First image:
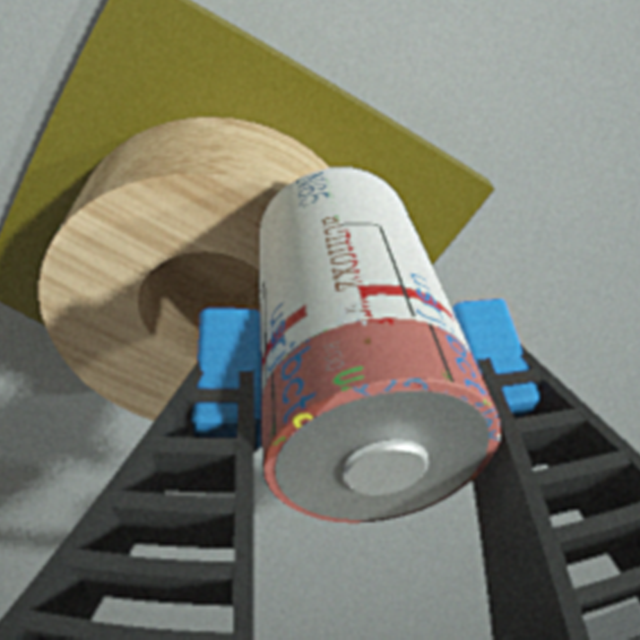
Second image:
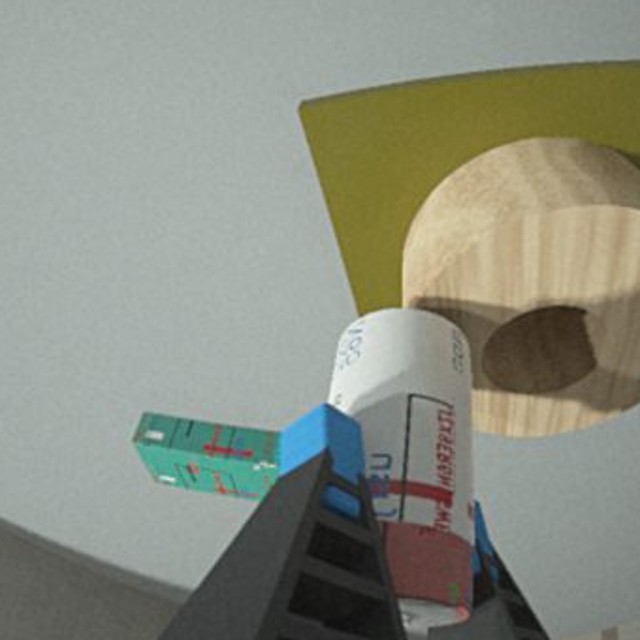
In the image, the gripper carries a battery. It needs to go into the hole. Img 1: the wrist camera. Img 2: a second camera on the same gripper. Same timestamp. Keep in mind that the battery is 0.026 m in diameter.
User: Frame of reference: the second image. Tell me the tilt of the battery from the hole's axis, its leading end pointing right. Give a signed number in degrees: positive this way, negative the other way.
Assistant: 2

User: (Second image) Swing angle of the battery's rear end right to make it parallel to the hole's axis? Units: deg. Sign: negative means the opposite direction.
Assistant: 2

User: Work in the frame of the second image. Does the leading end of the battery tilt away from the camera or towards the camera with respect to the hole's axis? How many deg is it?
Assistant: 0°

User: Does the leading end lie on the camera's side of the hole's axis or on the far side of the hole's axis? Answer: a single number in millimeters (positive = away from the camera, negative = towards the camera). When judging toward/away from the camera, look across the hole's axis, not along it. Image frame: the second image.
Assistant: -11

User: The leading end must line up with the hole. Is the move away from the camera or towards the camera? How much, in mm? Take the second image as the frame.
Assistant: 11 mm away
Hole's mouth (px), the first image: (208, 310)
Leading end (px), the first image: (333, 234)
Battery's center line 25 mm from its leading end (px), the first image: (354, 323)
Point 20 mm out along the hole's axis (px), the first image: (199, 382)
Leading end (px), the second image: (404, 354)
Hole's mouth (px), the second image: (545, 354)
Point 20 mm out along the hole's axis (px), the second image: (562, 434)
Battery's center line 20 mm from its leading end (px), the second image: (397, 441)
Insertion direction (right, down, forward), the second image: [0.14, -0.67, 0.73]
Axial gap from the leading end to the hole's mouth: 4 mm
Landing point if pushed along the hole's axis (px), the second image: (404, 339)
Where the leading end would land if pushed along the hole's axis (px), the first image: (331, 222)
